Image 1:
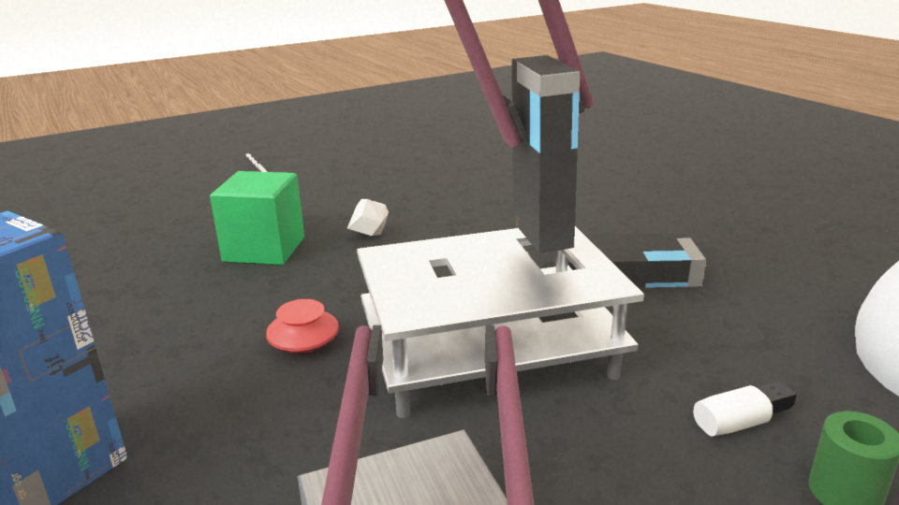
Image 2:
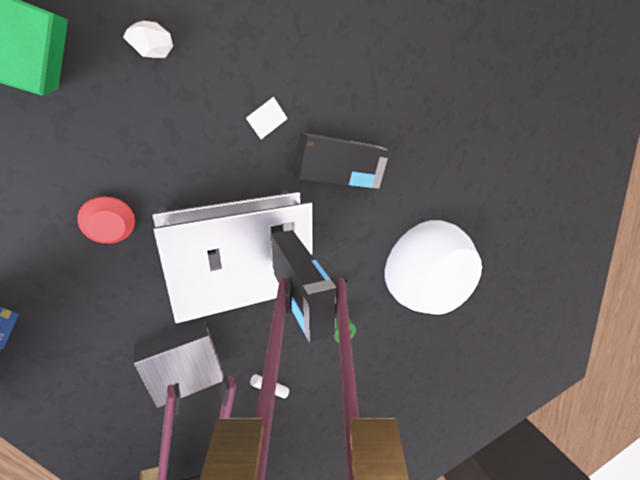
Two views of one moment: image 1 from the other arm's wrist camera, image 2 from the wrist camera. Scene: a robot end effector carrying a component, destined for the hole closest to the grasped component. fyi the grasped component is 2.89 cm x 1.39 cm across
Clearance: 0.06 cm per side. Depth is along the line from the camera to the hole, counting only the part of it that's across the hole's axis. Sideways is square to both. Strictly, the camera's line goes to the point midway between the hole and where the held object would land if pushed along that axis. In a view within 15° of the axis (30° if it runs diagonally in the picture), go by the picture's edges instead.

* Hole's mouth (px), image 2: [283, 246]
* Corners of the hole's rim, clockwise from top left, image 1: [518, 239], [553, 235], [582, 267], [545, 272]
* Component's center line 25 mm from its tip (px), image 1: [543, 174]
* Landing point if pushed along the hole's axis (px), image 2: [279, 246]

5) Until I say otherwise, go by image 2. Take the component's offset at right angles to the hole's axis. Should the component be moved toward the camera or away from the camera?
away from the camera

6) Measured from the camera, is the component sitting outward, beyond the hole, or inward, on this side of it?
Inward

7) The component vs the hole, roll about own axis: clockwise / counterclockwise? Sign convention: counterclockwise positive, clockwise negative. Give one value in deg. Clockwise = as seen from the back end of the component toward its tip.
0
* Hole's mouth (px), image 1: [549, 253]
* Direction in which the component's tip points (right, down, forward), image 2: [-0.37, -0.43, 0.83]

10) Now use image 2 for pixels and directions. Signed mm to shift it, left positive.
-2.7 mm

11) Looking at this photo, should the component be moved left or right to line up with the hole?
It should be moved right.
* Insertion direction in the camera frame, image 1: [0.02, 0.89, 0.45]
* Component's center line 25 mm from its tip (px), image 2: [295, 272]

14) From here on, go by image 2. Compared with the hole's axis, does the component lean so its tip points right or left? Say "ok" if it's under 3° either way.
ok

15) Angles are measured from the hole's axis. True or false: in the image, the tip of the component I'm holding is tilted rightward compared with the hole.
True
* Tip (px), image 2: [283, 252]
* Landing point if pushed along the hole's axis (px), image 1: [541, 253]
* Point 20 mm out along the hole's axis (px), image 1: [551, 206]
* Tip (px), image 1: [542, 235]
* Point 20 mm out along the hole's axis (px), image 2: [294, 260]
